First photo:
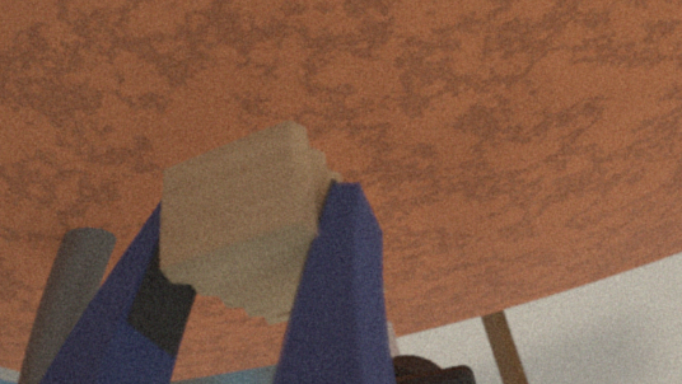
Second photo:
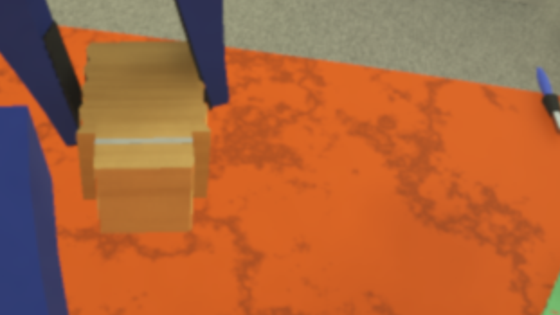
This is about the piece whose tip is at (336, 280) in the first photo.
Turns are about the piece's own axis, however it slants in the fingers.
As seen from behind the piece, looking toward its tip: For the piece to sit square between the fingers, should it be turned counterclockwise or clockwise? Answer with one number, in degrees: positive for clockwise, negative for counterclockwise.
17.9

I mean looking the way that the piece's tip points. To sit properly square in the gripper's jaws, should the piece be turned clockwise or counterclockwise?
clockwise

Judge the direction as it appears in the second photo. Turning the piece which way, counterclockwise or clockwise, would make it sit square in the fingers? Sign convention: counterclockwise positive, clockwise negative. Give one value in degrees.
17.9

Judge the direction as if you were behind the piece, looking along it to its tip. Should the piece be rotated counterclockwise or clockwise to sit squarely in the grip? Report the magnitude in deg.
17.9 degrees clockwise
